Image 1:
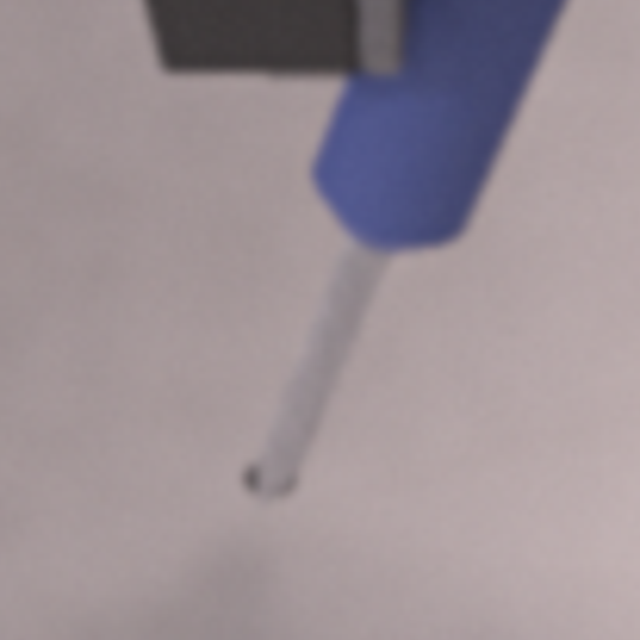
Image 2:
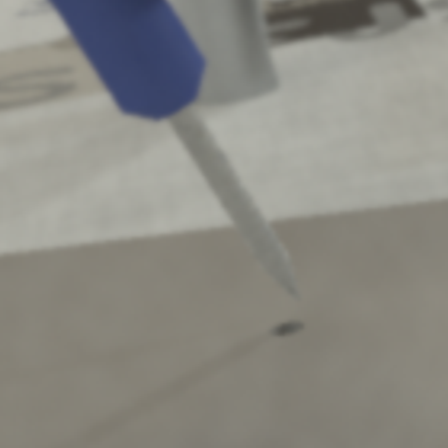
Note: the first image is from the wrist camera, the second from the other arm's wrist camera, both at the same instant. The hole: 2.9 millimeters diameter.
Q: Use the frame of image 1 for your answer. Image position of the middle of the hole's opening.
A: (270, 478)
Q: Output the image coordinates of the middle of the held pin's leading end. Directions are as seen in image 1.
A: (260, 507)
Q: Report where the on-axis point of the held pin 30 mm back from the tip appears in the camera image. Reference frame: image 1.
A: (453, 42)
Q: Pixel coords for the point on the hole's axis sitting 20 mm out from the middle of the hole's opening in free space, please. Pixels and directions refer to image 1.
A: (250, 190)
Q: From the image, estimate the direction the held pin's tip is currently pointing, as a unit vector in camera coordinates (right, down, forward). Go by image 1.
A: [-0.36, 0.69, 0.62]
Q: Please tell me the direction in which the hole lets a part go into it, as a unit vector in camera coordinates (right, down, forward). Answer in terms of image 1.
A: [-0.03, 0.67, 0.74]
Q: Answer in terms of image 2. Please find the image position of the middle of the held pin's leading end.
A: (299, 299)
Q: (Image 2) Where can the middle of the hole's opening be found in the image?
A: (286, 328)
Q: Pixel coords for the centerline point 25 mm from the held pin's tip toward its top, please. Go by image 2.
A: (138, 47)
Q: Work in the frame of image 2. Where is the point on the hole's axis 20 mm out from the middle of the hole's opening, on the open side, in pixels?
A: (240, 96)
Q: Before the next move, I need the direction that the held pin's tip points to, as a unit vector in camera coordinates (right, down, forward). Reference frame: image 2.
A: [0.49, 0.83, 0.27]
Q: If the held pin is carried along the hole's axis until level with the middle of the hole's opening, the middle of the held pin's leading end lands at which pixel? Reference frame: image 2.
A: (302, 313)
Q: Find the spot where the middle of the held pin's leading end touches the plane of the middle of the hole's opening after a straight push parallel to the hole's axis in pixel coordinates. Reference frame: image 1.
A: (261, 522)
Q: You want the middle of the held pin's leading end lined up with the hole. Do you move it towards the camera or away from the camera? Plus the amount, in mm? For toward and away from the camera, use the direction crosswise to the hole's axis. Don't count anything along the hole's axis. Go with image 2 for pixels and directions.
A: towards, 3.0 mm
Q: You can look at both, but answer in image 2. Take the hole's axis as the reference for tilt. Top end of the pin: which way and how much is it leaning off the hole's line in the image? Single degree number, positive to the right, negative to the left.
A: -20°
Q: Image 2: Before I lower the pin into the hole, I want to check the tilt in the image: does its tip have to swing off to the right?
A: No
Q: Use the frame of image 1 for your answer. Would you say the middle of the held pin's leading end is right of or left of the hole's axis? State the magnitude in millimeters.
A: left, 0.6 mm
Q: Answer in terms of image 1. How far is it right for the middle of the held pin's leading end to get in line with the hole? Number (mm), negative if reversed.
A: 0.6
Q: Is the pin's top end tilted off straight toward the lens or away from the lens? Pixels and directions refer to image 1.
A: Away from the lens, 3 degrees.
